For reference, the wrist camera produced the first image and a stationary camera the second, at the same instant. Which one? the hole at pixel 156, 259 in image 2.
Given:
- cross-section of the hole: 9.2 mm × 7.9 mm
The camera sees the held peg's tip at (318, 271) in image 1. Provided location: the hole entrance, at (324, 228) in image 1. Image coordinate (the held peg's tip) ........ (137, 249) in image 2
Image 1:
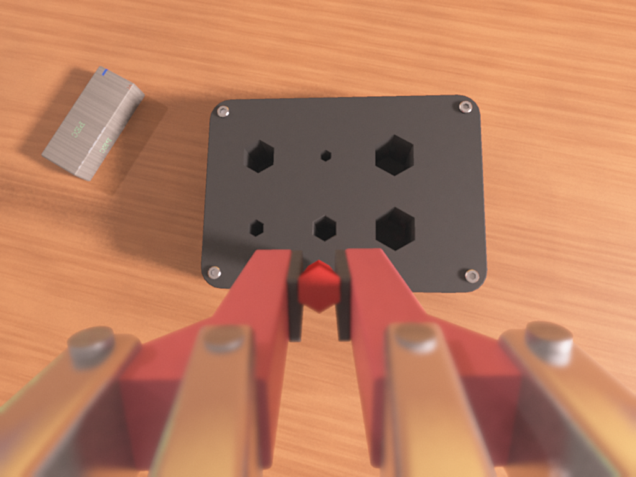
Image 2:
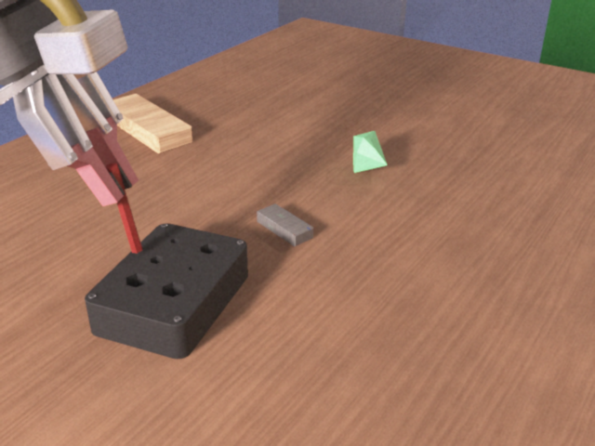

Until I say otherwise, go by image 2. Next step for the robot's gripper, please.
Swing the held peg's tail end 7.3° to the right, pivoting on its bottom. Move the held peg 11.5 mm to the right and 10.0 mm toward the viewer. Then slide it straight in.
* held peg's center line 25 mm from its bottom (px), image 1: (318, 275)
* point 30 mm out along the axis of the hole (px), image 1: (318, 209)
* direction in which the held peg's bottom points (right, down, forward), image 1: [0.00, 0.04, 1.00]
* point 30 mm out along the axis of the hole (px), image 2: (151, 221)
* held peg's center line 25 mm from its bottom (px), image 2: (127, 218)
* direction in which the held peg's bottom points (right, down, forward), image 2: [0.12, 0.82, 0.56]
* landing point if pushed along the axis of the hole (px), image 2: (137, 253)
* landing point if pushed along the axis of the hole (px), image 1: (319, 272)
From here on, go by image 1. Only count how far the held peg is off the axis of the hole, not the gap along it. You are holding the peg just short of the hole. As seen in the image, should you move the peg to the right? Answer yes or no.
Yes
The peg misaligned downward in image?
Yes
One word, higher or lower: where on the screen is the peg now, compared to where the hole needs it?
lower
